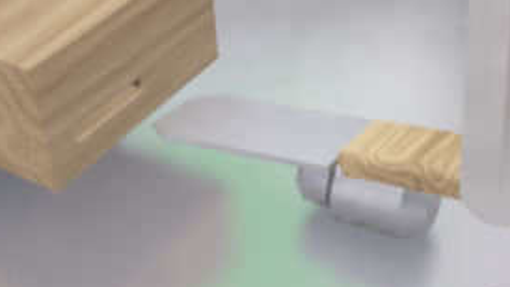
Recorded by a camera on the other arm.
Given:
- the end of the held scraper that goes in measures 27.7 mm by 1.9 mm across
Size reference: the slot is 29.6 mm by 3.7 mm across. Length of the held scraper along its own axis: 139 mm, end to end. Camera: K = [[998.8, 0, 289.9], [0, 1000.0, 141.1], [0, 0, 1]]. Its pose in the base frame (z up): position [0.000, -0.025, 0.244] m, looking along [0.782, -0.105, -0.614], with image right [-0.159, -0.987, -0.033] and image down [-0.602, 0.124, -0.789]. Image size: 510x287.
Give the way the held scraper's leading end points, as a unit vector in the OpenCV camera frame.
[-0.84, -0.16, 0.51]

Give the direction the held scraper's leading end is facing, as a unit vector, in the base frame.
[0.63, 0.76, -0.16]

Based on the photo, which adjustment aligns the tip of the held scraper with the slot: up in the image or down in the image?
Down

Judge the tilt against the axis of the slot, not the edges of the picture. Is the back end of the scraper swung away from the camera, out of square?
No

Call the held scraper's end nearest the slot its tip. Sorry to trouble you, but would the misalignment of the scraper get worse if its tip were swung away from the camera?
Yes

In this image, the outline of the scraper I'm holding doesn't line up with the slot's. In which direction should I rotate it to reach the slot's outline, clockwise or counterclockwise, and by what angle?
Counterclockwise, 8°.

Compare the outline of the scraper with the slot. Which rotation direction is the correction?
Counterclockwise

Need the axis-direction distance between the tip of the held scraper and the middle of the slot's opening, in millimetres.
20.2 mm

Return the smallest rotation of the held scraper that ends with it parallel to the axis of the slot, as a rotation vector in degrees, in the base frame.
[7, -6, -1]

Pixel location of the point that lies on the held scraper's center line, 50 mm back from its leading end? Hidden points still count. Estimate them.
(322, 140)

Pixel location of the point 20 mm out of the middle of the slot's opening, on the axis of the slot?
(164, 128)

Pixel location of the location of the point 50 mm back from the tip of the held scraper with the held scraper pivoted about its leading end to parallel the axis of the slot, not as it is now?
(323, 167)

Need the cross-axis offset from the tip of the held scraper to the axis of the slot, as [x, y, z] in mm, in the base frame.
[-2.8, 2.4, -3.7]

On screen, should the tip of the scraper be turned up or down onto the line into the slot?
up

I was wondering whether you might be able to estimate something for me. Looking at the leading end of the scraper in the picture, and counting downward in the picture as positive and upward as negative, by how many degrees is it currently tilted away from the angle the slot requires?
+7°

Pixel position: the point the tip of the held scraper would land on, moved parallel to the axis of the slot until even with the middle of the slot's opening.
(117, 92)

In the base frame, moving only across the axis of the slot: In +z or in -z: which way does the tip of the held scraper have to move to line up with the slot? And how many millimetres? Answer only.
-z, 3.7 mm

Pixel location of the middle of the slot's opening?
(110, 108)

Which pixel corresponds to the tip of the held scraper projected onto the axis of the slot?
(165, 129)

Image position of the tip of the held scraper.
(171, 112)

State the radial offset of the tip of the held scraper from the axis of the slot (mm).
5.2 mm
